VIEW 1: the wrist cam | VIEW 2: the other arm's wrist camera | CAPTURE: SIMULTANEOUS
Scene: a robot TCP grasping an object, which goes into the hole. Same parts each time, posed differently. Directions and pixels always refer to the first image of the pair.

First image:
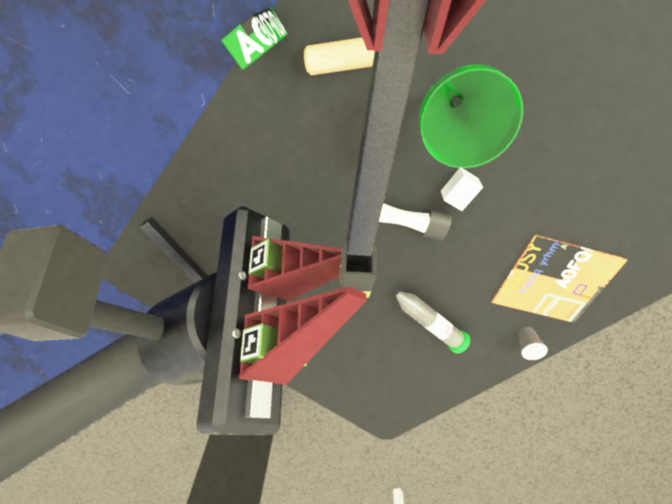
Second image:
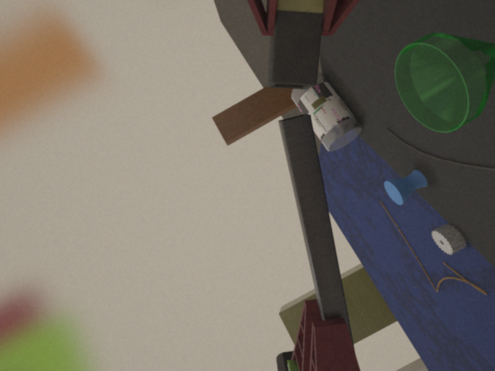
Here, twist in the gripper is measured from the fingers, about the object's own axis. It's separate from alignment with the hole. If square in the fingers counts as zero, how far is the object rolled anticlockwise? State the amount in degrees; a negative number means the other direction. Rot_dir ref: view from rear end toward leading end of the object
0
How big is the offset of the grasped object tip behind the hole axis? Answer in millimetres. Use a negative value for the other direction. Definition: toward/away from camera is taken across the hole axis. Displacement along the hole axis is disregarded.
+1.6
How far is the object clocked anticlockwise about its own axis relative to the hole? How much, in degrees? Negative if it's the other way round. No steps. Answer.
+1
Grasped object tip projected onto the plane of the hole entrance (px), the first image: (357, 255)

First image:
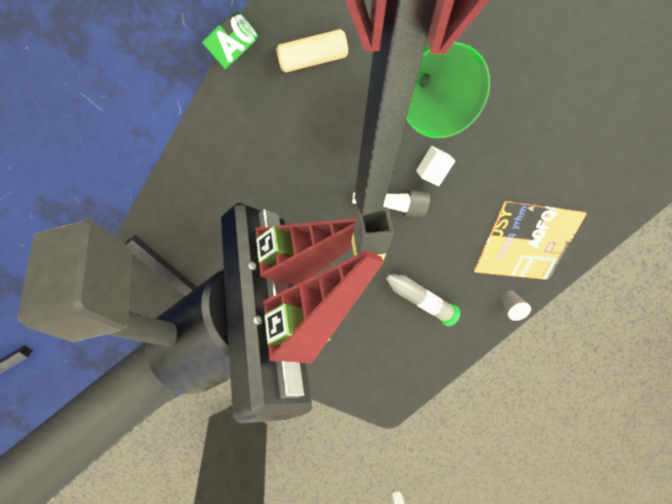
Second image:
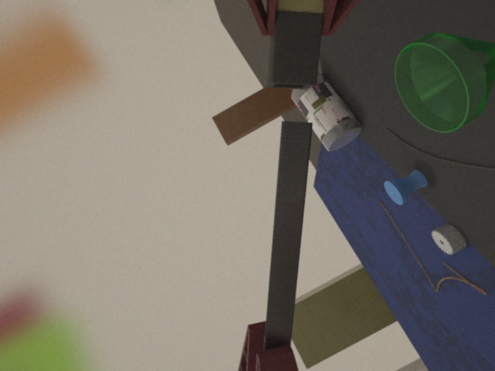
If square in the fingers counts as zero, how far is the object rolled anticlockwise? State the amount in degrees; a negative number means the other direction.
+20
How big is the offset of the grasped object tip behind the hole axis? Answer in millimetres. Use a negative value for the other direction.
+0.3
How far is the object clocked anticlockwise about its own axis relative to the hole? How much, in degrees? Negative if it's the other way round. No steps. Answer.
+11
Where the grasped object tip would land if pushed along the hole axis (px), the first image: (365, 217)

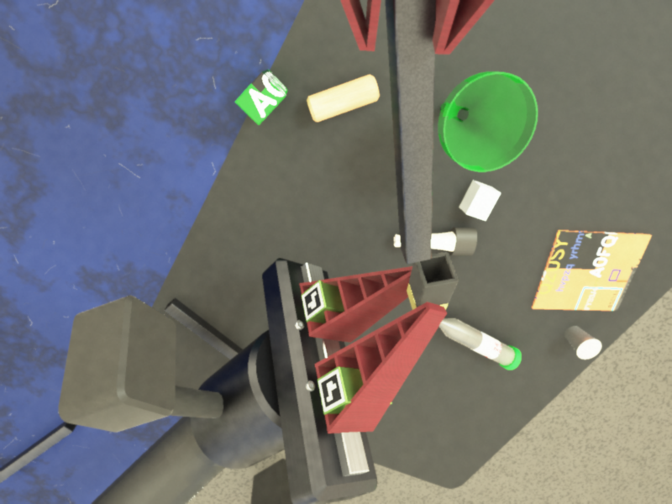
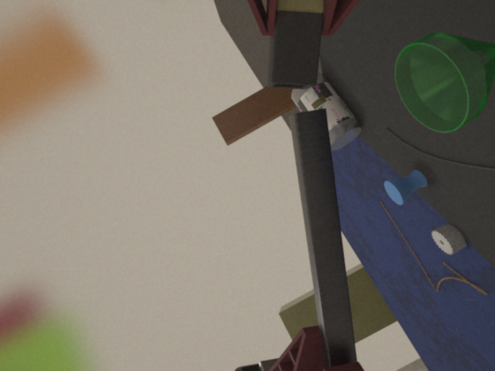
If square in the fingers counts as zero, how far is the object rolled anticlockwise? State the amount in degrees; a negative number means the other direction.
+9
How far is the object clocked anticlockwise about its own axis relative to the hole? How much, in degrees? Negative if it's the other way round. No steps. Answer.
0
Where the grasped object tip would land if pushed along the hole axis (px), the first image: (412, 263)

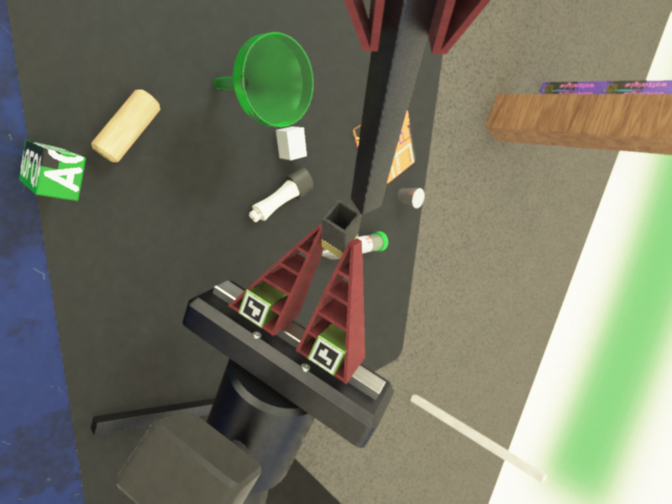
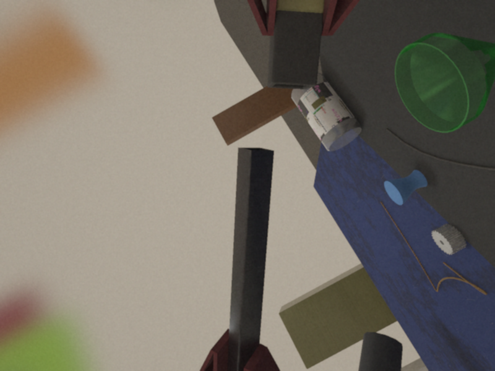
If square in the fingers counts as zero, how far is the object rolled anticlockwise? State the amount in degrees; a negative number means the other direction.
+31
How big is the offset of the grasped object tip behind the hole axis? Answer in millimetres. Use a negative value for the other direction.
-4.2
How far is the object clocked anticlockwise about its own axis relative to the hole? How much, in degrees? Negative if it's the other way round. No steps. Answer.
-26
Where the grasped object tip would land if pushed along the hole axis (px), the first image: (361, 226)
